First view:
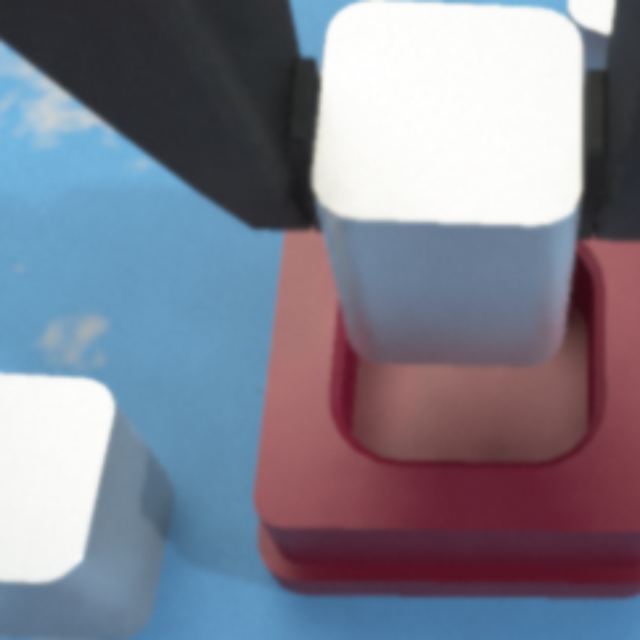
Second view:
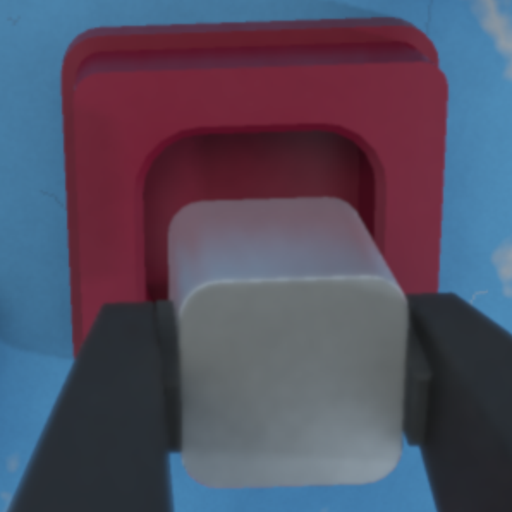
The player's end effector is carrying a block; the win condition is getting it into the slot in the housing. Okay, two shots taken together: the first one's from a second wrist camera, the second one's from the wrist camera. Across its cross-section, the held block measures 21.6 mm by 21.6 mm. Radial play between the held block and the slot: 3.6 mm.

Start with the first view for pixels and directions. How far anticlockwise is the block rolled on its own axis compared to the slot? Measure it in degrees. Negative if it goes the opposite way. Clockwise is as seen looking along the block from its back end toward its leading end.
0.0

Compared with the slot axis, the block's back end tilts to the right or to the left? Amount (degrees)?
0.0°
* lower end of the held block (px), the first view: (459, 269)
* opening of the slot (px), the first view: (471, 338)
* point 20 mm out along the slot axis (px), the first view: (468, 256)
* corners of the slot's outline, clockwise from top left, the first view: (354, 225), (595, 232), (596, 459), (333, 455)
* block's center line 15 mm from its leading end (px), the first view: (455, 194)
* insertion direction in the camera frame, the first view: [-0.08, 0.45, 0.89]
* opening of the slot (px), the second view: (259, 247)
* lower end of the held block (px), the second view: (264, 290)
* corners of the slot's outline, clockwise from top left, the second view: (141, 138), (379, 130), (371, 351), (147, 358)
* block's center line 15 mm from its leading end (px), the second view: (277, 335)
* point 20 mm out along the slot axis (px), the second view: (276, 299)
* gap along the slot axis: 1.7 cm
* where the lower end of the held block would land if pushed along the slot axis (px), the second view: (251, 247)
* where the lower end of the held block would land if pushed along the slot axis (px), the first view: (462, 337)

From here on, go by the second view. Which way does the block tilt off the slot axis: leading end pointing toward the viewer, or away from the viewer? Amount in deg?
0.0°
